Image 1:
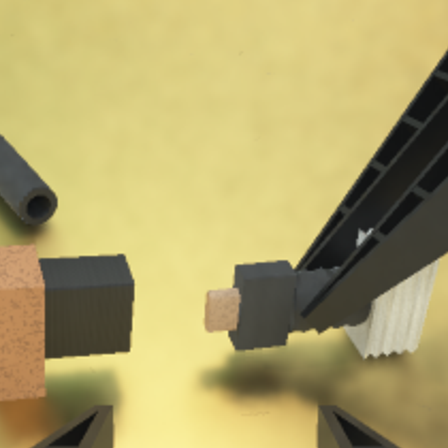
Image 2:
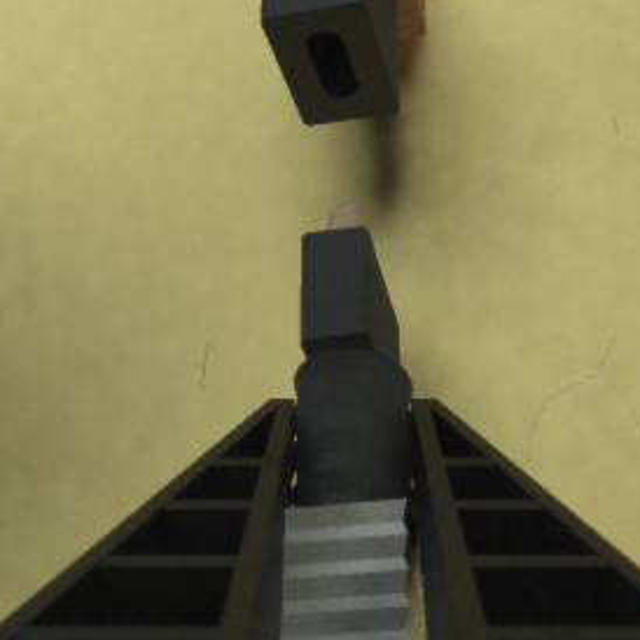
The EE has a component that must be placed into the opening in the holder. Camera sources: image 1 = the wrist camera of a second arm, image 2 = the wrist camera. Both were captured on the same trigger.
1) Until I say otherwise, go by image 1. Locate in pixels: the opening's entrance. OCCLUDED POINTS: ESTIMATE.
(127, 303)
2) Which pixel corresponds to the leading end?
(207, 312)
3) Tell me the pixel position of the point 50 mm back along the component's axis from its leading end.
(396, 291)
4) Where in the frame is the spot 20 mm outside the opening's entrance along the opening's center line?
(210, 297)
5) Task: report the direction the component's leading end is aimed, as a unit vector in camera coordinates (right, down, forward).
[-0.96, 0.13, -0.26]
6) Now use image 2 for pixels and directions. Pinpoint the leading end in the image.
(352, 231)
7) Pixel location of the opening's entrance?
(332, 67)
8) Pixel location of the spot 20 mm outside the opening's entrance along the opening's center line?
(331, 208)
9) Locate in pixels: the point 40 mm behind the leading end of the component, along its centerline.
(354, 560)
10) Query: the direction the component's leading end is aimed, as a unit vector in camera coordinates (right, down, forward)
[-0.01, -0.87, 0.49]
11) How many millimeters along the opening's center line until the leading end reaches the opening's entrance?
20.0 mm
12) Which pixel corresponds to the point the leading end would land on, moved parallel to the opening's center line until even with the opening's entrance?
(352, 93)
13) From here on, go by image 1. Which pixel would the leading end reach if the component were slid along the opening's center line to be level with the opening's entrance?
(124, 318)
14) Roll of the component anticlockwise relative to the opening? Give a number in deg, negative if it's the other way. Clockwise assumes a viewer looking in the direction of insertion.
-2
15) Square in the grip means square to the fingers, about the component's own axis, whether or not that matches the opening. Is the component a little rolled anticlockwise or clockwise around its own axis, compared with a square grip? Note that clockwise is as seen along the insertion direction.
Anticlockwise
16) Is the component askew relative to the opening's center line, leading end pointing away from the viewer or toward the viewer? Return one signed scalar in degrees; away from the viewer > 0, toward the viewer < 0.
1
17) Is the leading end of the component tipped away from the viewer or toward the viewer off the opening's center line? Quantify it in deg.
Away, 1°
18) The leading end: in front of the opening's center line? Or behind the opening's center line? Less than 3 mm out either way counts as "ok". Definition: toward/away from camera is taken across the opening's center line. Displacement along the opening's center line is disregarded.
Behind
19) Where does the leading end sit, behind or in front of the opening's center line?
Behind
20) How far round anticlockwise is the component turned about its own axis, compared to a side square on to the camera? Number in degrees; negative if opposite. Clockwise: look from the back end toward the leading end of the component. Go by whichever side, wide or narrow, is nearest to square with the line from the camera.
36
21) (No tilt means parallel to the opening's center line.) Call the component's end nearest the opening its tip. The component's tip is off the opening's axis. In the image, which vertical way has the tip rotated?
Down
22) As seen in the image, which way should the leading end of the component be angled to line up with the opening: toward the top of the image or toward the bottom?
top
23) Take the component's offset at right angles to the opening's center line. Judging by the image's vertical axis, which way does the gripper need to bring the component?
Up
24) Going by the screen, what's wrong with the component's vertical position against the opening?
It's low
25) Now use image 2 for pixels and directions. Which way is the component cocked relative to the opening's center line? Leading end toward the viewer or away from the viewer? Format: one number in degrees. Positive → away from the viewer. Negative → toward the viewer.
2
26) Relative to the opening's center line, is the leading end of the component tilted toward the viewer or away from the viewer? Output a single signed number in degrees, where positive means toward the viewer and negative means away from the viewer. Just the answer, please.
-2
